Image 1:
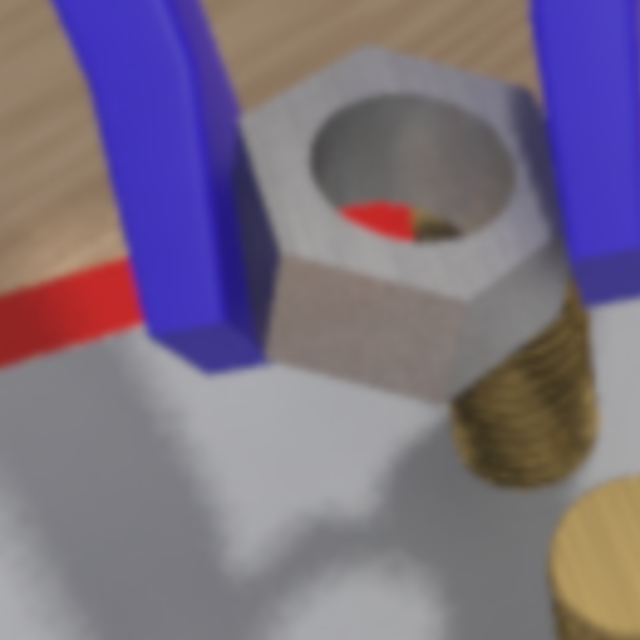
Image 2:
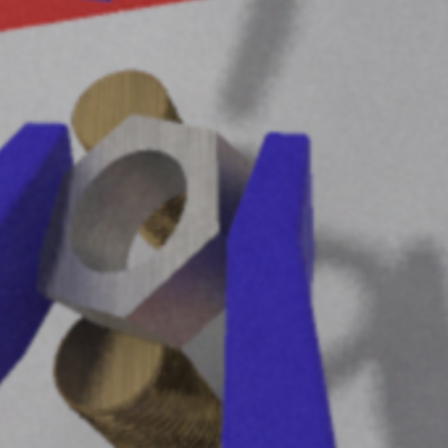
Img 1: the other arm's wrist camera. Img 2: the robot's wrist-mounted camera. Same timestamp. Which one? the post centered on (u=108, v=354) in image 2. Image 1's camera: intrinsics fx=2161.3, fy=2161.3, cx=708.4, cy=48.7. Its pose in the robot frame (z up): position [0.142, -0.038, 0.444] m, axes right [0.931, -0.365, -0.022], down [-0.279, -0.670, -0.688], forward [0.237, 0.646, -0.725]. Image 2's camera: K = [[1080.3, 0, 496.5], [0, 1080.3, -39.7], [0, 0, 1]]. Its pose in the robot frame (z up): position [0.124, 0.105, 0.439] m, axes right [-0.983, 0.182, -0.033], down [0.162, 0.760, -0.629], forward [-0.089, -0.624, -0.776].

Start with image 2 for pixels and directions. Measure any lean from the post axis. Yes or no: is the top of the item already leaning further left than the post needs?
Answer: yes
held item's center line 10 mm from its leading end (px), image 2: (129, 210)
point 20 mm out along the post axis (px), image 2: (38, 277)
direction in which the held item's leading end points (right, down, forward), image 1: [-0.23, 0.73, 0.64]
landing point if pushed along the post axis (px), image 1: (401, 321)
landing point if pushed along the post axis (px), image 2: (194, 266)
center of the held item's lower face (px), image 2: (182, 247)
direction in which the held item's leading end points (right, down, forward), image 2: [0.30, 0.57, 0.77]

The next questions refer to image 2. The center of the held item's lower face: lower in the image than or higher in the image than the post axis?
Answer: higher
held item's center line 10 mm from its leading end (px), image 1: (413, 167)
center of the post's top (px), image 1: (492, 196)

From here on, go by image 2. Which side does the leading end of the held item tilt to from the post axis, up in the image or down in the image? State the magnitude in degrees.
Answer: 2° up
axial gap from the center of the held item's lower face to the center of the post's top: 5.0 mm
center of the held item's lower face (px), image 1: (391, 275)
